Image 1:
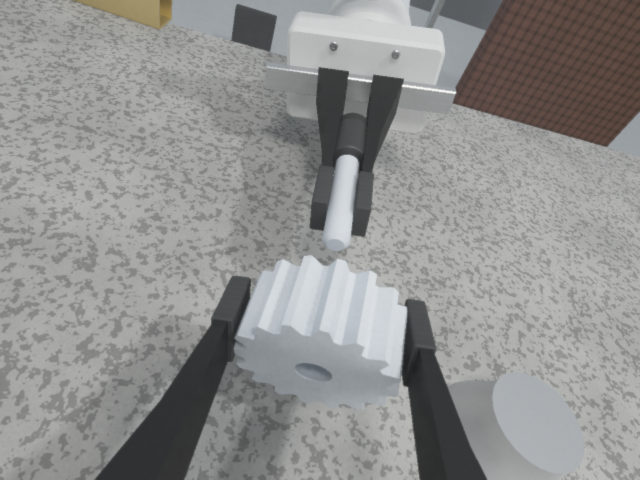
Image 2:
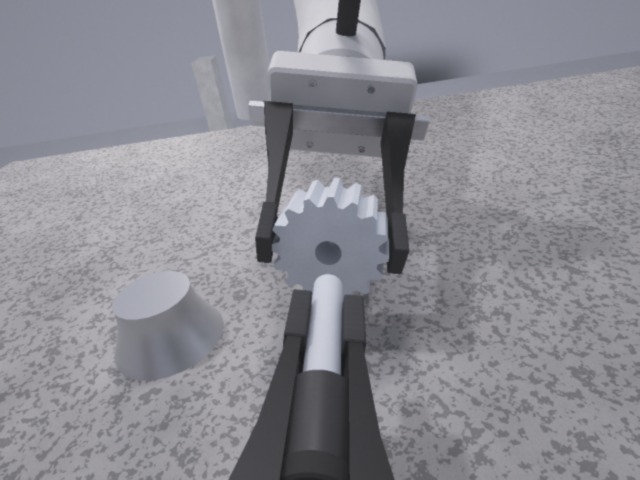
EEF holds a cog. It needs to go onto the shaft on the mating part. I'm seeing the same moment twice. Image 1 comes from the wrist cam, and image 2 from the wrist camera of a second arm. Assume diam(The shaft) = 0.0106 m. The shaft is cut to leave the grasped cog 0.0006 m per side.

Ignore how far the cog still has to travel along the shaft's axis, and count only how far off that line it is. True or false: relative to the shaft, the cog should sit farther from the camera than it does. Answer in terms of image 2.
False
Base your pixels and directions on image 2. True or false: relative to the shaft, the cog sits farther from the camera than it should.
True
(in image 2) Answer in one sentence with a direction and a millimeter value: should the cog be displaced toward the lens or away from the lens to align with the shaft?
It should be displaced 1.6 mm toward the lens.
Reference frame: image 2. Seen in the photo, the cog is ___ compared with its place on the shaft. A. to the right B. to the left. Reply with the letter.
B
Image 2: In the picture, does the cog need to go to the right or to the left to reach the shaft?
It needs to go to the right.
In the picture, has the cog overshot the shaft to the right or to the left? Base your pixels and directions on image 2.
It has overshot to the left.
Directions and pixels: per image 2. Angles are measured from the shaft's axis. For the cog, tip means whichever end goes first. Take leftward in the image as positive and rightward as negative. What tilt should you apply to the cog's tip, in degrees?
-5°
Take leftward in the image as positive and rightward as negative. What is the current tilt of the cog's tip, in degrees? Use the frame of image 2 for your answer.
5°
